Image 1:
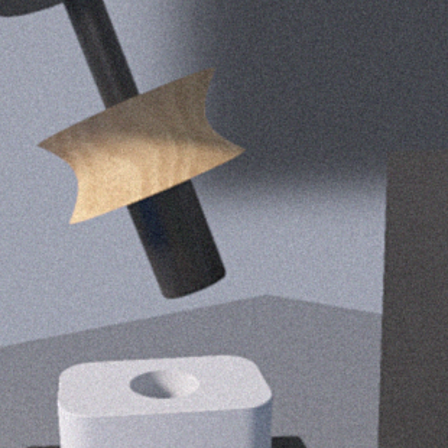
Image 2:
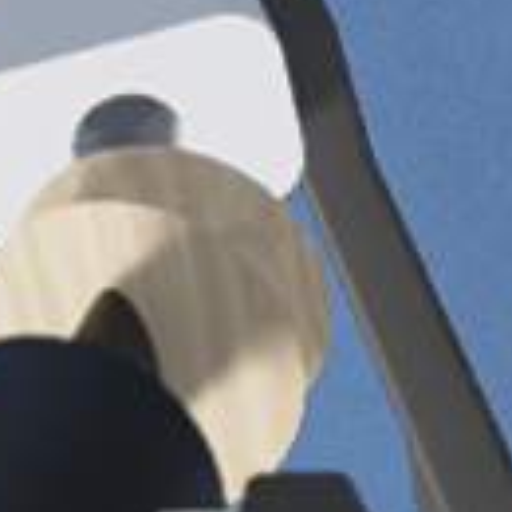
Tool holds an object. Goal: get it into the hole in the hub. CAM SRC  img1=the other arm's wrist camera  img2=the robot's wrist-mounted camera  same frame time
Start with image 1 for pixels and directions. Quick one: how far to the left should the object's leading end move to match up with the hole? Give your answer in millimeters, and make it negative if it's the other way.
6.3

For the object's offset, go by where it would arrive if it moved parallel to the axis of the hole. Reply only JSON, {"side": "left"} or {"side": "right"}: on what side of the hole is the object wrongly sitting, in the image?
{"side": "right"}

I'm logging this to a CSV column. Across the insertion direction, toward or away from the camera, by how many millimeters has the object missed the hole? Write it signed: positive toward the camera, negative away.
1.3

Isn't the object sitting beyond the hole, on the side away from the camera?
No

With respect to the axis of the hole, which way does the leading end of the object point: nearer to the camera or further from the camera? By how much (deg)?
4.8 degrees nearer

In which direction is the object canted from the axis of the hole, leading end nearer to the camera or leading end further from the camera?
Nearer

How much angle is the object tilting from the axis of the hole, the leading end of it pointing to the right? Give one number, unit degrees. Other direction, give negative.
20.6

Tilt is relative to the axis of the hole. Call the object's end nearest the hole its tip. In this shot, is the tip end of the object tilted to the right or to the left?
It's tilted to the right.
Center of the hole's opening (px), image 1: [164, 383]
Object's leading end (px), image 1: [195, 285]
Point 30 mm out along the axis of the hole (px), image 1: [161, 235]
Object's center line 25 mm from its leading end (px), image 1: [145, 159]
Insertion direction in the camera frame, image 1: [0.04, 0.94, 0.34]
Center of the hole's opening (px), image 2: [129, 146]
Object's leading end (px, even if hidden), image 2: [207, 222]
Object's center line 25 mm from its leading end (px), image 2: [151, 321]
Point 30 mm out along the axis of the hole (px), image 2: [160, 260]
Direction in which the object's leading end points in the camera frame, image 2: [0.36, -0.37, 0.86]
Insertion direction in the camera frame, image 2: [0.00, -0.41, 0.91]
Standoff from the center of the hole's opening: 20.6 mm
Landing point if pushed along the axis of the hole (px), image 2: [182, 147]
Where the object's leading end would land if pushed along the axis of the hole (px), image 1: [195, 386]
